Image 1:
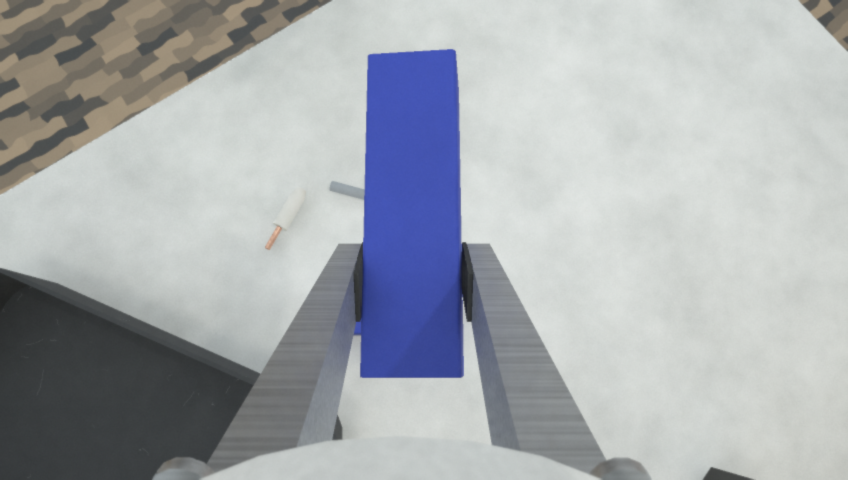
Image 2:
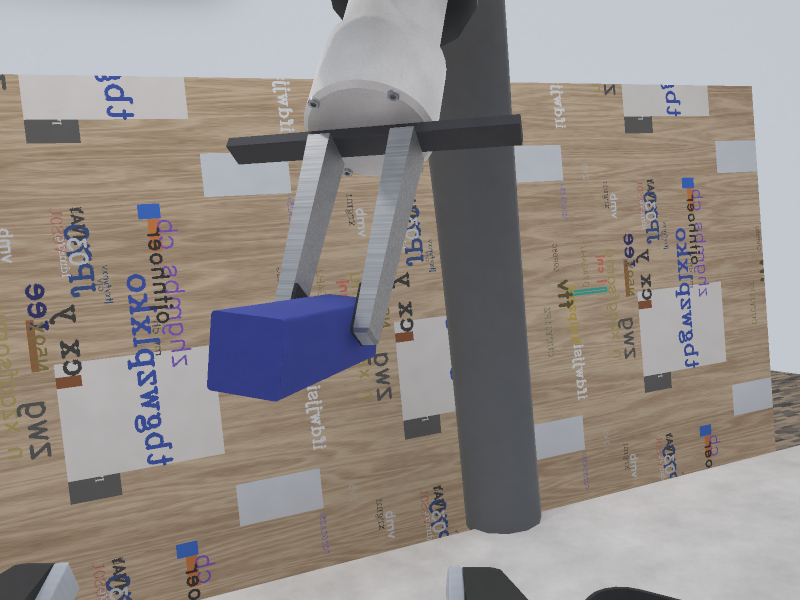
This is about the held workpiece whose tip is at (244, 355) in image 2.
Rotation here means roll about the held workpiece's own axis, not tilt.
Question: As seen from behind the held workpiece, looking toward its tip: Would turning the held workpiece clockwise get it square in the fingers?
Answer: Yes
